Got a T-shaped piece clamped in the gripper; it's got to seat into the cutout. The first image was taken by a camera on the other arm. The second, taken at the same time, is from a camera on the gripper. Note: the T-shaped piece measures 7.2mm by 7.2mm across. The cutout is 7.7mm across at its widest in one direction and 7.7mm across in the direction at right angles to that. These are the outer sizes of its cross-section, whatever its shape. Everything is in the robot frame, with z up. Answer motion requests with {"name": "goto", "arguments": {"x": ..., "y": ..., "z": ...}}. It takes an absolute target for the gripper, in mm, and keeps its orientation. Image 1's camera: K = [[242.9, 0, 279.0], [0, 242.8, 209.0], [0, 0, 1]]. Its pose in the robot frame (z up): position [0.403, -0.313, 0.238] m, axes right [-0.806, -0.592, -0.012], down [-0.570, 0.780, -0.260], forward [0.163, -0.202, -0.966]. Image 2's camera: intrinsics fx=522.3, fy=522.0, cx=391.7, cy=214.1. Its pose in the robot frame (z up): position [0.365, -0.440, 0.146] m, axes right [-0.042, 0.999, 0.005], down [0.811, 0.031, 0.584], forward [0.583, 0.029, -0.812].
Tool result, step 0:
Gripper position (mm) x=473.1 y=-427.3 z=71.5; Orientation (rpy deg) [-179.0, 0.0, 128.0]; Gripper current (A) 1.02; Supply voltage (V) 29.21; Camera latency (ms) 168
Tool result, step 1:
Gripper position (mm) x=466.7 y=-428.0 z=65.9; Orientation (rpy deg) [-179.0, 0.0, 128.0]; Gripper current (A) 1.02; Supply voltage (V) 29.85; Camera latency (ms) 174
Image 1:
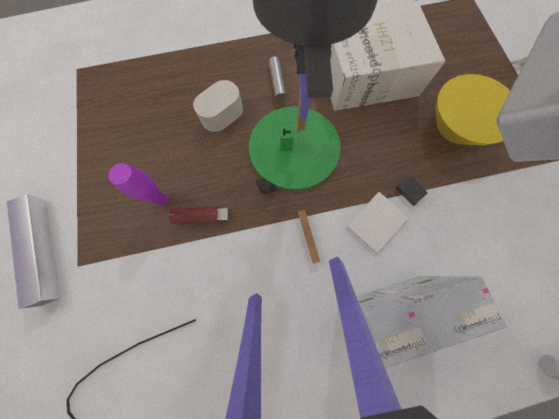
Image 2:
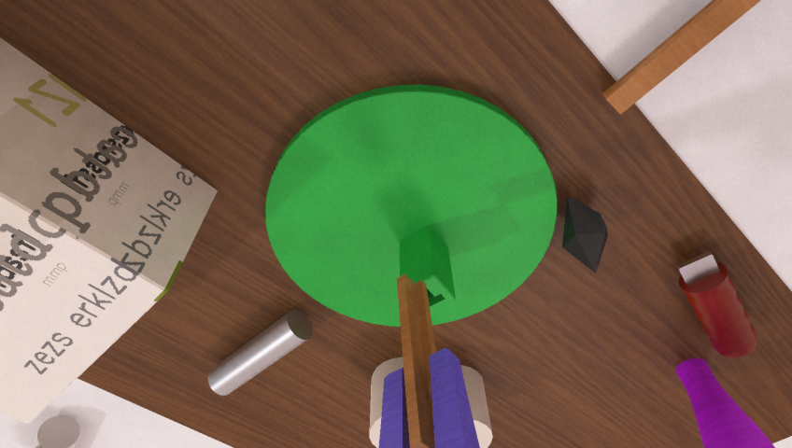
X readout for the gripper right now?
466.7
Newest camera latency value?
174 ms
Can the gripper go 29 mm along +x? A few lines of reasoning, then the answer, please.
Now at x=466.7 y=-428.0 z=65.9
Move by x=29.0 y=0.0 z=0.0
x: 466.7 + 29.0 = 495.7
y: -428.0 + 0.0 = -428.0
z: 65.9 + 0.0 = 65.9
=> {"name": "goto", "arguments": {"x": 495.7, "y": -428.0, "z": 65.9}}
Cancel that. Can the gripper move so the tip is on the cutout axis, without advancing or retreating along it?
{"name": "goto", "arguments": {"x": 477.3, "y": -421.1, "z": 65.9}}
